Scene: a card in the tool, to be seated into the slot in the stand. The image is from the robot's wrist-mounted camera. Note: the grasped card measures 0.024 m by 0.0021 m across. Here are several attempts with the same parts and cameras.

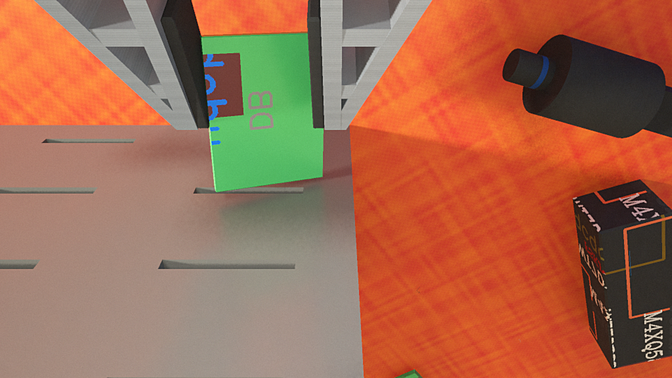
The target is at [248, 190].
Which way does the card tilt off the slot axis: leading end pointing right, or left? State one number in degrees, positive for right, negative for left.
-3

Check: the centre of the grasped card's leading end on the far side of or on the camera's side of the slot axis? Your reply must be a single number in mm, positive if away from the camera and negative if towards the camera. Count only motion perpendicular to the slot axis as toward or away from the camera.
-0.9

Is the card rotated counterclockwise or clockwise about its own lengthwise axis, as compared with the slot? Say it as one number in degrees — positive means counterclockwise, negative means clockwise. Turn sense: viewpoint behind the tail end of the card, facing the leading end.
21

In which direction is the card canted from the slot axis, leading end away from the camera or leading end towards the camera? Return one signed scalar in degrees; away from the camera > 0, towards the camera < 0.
-5

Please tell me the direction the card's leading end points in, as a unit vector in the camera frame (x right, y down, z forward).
[-0.03, 0.89, 0.46]

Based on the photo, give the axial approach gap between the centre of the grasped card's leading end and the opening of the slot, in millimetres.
2.0 mm

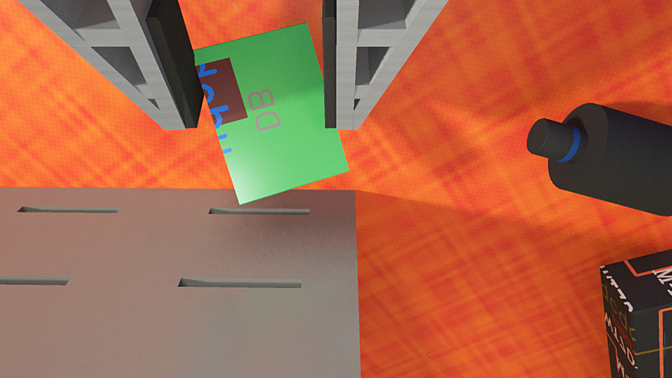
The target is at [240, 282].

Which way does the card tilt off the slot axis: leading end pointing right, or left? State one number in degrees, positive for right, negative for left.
12

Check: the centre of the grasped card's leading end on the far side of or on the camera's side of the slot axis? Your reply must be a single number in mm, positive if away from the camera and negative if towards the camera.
12.7

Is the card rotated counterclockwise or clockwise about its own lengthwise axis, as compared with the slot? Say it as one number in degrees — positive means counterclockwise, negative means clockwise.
18

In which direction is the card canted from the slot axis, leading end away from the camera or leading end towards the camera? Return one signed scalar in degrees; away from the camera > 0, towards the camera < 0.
-27

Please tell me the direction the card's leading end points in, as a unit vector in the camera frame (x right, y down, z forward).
[0.28, 0.95, 0.13]

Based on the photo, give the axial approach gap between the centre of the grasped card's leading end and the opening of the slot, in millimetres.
13.2 mm
